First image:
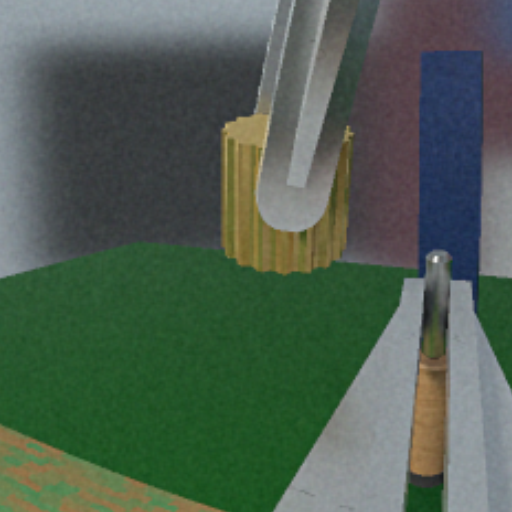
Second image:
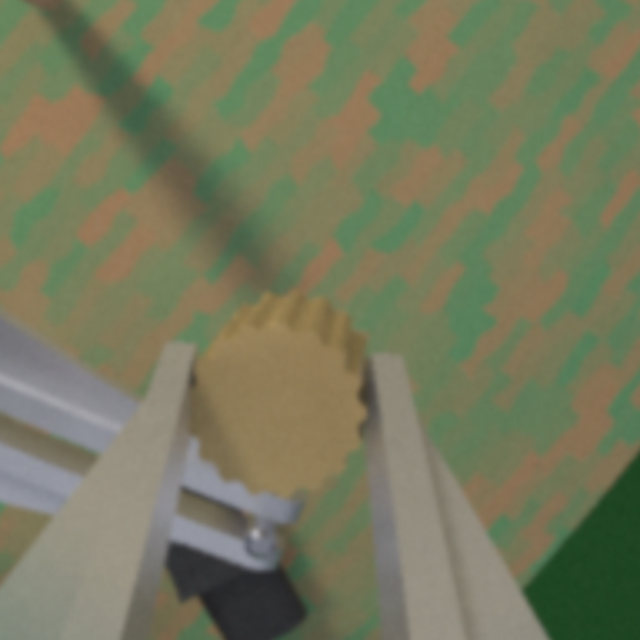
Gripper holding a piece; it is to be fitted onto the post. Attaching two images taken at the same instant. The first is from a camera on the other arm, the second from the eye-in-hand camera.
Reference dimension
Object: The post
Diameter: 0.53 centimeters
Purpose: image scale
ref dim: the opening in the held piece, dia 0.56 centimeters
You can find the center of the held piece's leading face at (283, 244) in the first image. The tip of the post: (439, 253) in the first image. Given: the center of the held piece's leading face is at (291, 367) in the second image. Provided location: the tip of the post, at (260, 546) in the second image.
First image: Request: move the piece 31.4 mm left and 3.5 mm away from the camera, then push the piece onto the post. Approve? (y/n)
No. That move goes the wrong way. Tilt the piece's back end 4° left and 5° away from the camera, pivoting on its leading end. Move the piece 31.4 mm right and 3.5 mm away from the camera. Then guide it straight on.
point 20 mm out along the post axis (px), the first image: (444, 158)
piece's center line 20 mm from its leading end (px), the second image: (277, 404)
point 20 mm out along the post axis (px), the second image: (255, 597)
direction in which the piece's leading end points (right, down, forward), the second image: [0.18, -0.18, 0.97]
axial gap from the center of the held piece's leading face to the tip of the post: 3.0 mm
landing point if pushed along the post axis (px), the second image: (291, 363)
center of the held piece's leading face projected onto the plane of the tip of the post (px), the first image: (284, 258)
